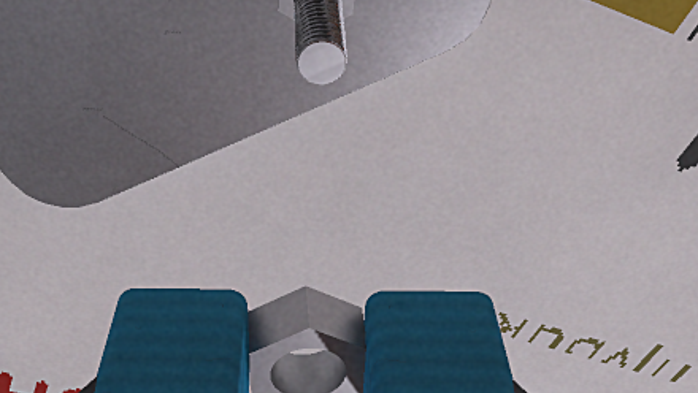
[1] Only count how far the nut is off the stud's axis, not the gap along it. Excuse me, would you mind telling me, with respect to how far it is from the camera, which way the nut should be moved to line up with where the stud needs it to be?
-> Farther from the camera
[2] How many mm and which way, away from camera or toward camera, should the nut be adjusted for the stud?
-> 1.0 mm away from the camera.
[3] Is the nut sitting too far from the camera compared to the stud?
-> No
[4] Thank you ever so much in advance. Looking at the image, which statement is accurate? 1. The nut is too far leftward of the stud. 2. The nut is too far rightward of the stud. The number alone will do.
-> 1
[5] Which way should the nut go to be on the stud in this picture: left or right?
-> right
